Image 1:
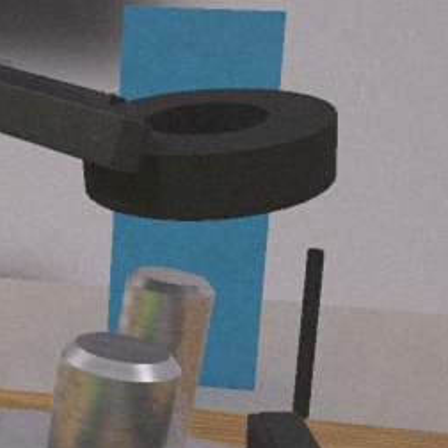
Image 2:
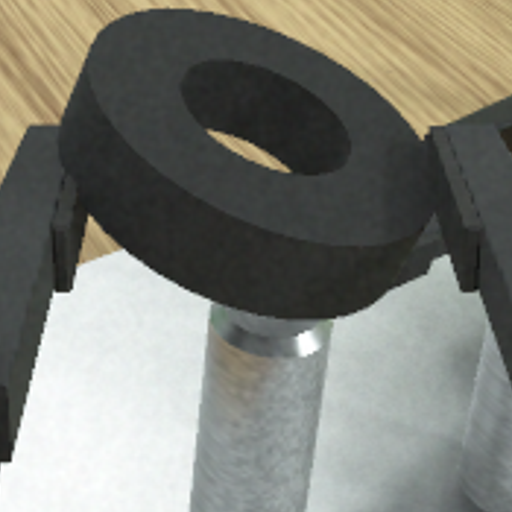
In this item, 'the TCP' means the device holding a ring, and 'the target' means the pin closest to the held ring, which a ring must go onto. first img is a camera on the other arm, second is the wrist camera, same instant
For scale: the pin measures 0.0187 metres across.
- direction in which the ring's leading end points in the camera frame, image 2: [-0.37, 0.84, 0.39]
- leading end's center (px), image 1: [208, 178]
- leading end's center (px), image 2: [232, 185]
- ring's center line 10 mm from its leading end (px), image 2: [258, 130]
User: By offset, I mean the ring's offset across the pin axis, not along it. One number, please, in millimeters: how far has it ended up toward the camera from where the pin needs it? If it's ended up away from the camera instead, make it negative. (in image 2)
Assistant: +1.3 mm
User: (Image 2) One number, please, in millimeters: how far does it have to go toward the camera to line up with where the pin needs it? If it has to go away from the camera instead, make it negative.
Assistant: -1.3 mm
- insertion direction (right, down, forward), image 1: [-0.15, 0.96, 0.23]
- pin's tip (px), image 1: [172, 275]
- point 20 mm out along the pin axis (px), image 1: [189, 180]
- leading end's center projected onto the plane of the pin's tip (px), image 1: [191, 272]
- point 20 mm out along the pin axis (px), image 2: [286, 190]
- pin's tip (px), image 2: [272, 306]
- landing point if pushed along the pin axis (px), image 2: [219, 304]
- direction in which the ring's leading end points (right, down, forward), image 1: [0.09, 0.91, 0.40]
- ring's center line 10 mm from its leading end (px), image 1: [206, 131]
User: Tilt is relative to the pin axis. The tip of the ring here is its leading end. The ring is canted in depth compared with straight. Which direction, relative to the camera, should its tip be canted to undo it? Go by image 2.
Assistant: Toward the camera
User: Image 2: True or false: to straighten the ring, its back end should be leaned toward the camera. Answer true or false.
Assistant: false
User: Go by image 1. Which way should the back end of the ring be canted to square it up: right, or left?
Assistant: It should be canted right.
